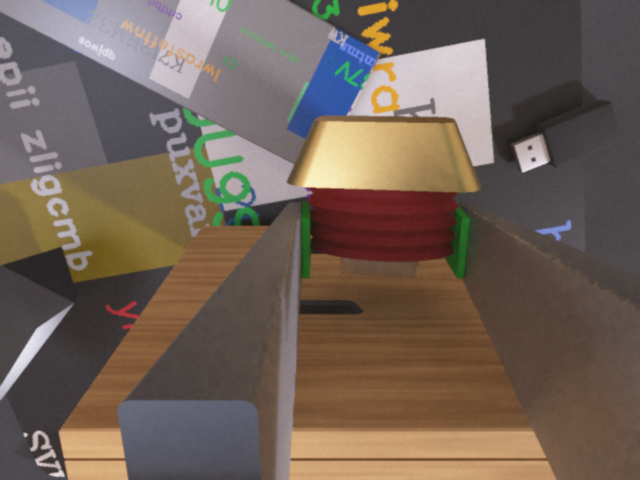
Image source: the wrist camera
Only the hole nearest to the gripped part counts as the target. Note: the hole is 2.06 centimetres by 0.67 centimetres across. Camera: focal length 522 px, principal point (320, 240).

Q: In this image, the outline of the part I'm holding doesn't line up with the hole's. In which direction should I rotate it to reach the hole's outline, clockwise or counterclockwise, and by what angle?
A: Counterclockwise, 9°.
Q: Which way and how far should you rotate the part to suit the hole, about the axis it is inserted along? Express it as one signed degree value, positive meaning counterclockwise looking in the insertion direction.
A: +9°
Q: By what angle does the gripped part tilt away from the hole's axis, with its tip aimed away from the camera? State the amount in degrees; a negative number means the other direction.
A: -1
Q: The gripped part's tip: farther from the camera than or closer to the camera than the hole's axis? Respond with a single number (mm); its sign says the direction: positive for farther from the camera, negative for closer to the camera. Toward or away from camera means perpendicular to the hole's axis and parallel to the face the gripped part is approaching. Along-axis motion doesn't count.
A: -1
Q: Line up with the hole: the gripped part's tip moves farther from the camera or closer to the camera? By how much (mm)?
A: Farther, 1 mm
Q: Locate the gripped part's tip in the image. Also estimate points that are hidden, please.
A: (378, 271)
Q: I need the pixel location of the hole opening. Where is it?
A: (321, 307)
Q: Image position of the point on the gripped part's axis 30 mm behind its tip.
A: (383, 157)
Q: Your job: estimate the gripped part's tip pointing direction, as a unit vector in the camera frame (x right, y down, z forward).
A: [0.00, 0.95, 0.32]
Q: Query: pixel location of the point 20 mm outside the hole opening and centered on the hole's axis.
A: (321, 237)
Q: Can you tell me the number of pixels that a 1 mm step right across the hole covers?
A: 3.7
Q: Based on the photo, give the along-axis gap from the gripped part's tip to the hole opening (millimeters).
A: 11 mm
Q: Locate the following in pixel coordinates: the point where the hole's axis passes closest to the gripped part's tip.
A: (321, 269)
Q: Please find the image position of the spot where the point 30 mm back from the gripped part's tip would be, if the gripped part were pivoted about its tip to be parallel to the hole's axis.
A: (383, 157)
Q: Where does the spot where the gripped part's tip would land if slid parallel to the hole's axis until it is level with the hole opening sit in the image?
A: (377, 309)
